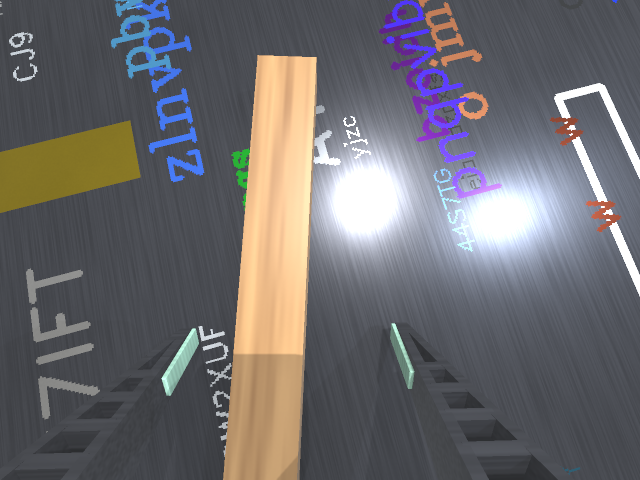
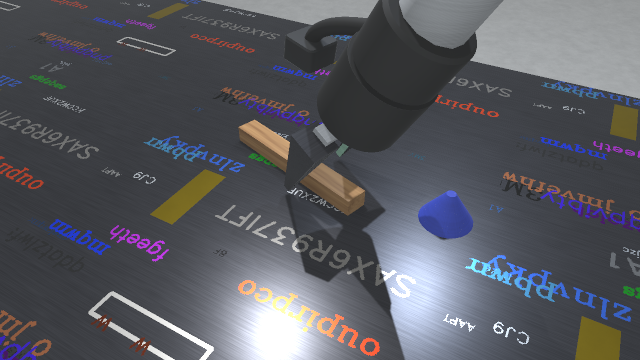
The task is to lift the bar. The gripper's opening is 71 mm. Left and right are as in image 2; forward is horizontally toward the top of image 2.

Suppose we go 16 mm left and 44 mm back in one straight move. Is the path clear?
No
